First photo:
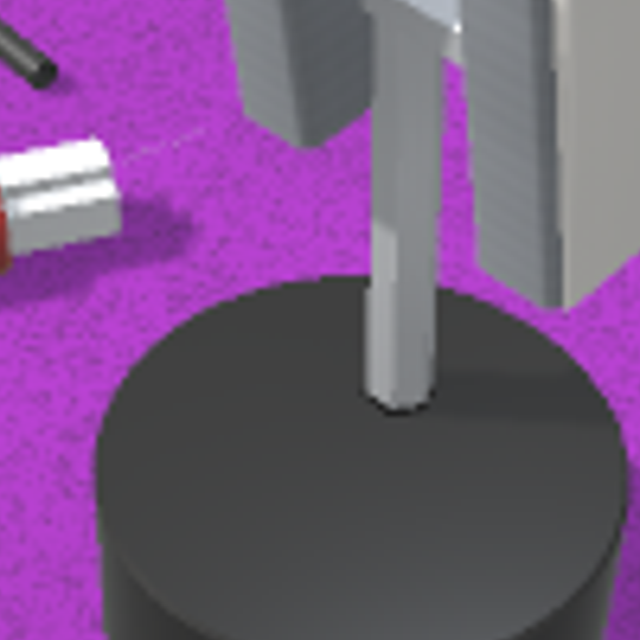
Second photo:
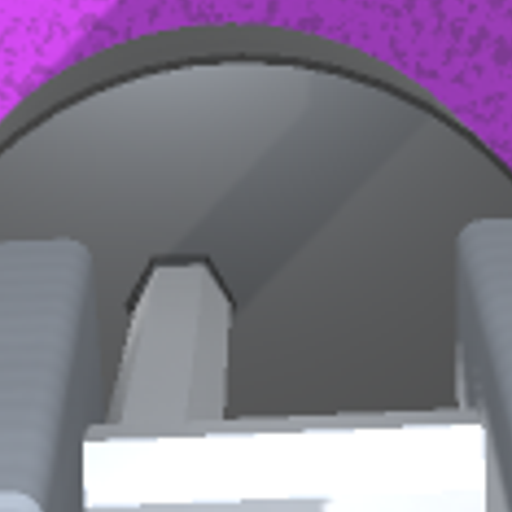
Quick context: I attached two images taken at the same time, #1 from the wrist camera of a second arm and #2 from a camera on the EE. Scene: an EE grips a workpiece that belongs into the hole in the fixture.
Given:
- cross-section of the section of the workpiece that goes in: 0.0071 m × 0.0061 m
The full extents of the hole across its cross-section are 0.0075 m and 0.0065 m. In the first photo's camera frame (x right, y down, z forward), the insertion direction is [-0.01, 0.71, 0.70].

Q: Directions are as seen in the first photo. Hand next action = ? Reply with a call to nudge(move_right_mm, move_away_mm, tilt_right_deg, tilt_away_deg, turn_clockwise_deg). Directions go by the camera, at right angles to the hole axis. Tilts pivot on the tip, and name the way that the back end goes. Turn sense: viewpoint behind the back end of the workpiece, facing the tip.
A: nudge(-0.1, 0.1, 2, -2, 3)
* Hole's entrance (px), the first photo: (399, 390)
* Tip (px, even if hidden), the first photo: (400, 389)
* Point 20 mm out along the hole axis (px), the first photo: (408, 251)
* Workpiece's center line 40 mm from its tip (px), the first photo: (409, 84)
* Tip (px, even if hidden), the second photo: (182, 305)
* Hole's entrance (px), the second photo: (180, 305)
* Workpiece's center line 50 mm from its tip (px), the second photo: (154, 484)
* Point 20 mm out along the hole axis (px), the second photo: (184, 364)
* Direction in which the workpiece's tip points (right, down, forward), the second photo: [0.00, -0.27, 0.96]
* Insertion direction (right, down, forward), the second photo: [-0.04, -0.27, 0.96]
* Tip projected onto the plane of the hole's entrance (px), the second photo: (182, 305)
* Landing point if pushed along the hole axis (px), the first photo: (399, 390)
